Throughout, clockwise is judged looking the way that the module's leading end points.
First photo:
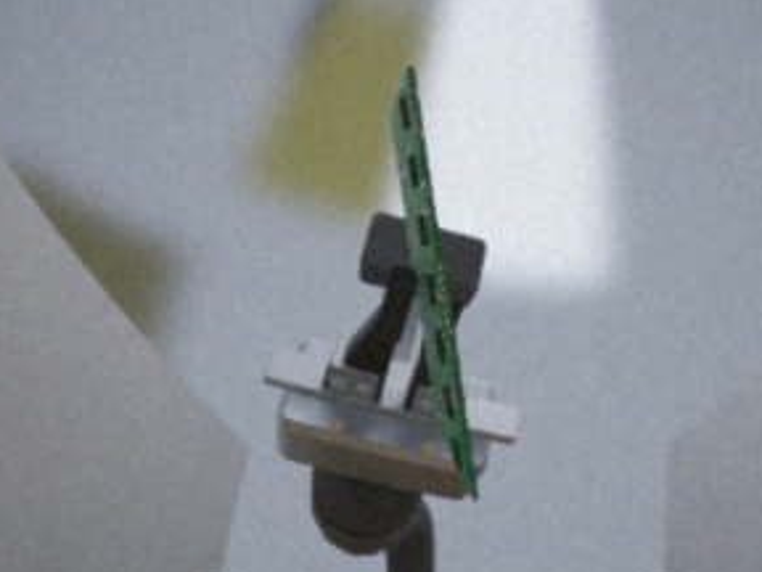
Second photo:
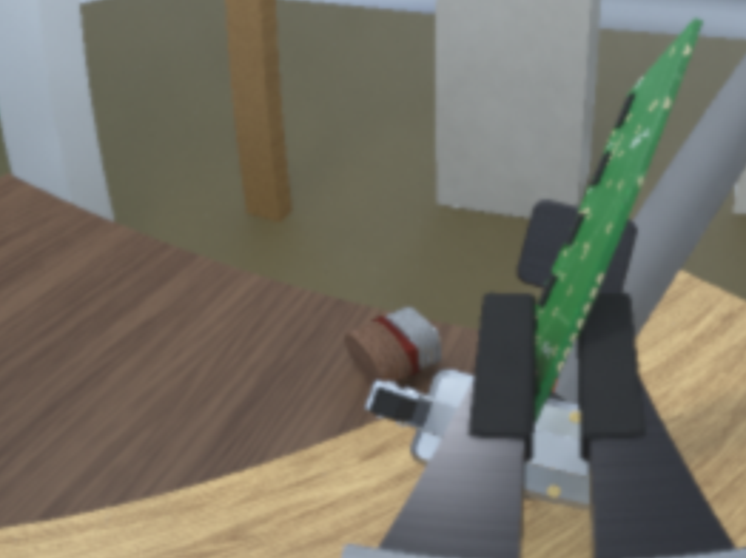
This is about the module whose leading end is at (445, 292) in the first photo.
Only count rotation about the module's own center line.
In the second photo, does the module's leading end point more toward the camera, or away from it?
Away
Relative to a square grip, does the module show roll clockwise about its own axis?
Yes
